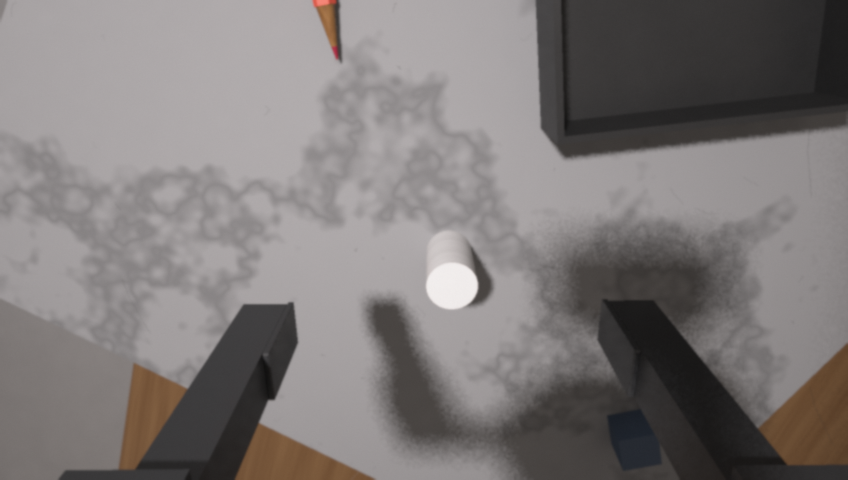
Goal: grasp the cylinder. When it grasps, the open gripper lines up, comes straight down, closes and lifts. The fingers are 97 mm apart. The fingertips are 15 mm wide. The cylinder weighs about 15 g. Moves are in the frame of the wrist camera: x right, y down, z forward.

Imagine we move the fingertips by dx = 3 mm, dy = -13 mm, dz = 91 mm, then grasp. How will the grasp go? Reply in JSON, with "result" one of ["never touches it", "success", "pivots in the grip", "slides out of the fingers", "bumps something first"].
{"result": "success"}
